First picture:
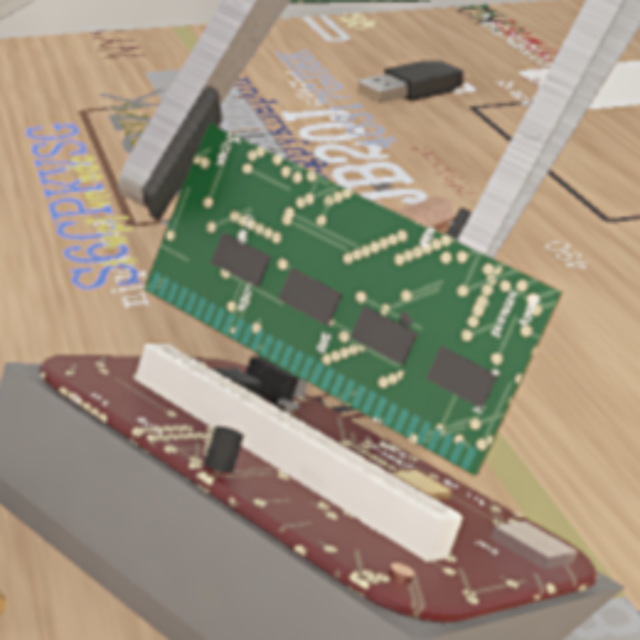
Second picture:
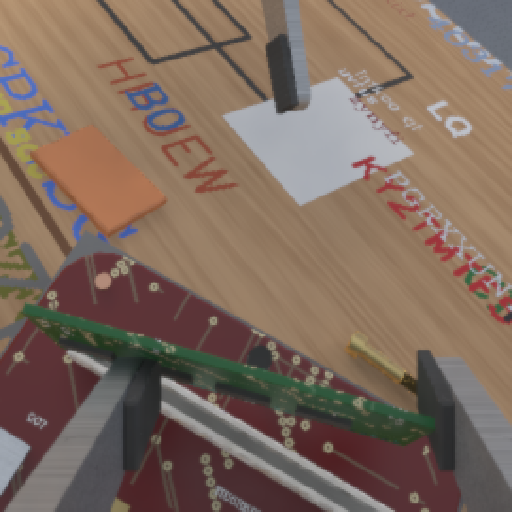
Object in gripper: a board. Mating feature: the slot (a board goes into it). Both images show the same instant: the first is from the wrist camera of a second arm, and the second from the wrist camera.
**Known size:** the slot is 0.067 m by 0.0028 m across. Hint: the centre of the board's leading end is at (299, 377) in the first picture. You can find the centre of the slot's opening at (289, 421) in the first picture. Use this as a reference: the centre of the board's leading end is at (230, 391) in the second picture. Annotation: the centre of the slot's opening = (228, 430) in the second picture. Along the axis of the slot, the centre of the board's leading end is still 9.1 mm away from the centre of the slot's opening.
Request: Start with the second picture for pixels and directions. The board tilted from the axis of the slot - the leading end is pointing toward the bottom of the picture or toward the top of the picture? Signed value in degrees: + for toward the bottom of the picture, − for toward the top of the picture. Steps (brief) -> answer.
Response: Leading end at (230, 391)
30 mm back along its center line: (224, 364)
If it were straight, that would be at (240, 364)
The difference has a component of 0.4 px toward the bottom of the picture
At about 6.91 px/mm, that's 0.4 / 6.91 = 0.1 mm
Its rear end leans asin(0.1 / 30) = 0° that way
=> 0

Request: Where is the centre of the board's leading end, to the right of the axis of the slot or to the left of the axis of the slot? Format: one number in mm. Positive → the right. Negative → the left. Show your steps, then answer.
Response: Leading end at (230, 391), slot at (228, 430)
Gap along the axis ≈ 9.1 mm
Pushed straight in, it lands at (227, 398)
Its miss has a component of 1.8 px to the left
Scale that way ≈ 5.18 px/mm
Offset = 1.8 / 5.18 = 0.3 mm
=> -0.3

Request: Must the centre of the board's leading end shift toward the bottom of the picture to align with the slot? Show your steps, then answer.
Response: Leading end at (230, 391), slot at (228, 430)
Gap along the axis ≈ 9.1 mm
Pushed straight in, it lands at (227, 398)
Its miss has a component of 32.3 px toward the top of the picture
Scale that way ≈ 5.63 px/mm
Offset = 32.3 / 5.63 = 5.7 mm
=> yes

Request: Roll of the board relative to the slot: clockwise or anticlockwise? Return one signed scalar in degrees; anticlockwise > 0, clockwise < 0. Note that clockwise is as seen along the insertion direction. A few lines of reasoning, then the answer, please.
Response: Across its leading end, its midline runs from (69, 345) to (397, 440)
Matched to the slot, that would run from (87, 310) to (385, 480)
So it's rolled about 13° anticlockwise
=> 13

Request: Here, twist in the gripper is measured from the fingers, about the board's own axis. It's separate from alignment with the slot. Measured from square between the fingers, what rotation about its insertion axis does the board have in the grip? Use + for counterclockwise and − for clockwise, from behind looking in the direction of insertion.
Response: -15°

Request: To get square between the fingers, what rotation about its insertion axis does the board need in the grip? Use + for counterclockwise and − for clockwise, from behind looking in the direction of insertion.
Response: 15°
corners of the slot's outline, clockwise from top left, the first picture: (156, 346), (167, 346), (450, 511), (439, 513)
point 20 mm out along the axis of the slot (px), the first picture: (326, 308)
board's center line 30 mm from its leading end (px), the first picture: (372, 204)
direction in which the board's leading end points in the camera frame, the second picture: [-0.04, 0.50, 0.87]
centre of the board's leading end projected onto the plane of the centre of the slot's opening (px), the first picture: (282, 429)

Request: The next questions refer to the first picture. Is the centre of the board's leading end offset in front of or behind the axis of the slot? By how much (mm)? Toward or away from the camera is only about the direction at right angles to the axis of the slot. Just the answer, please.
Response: in front, 5.7 mm
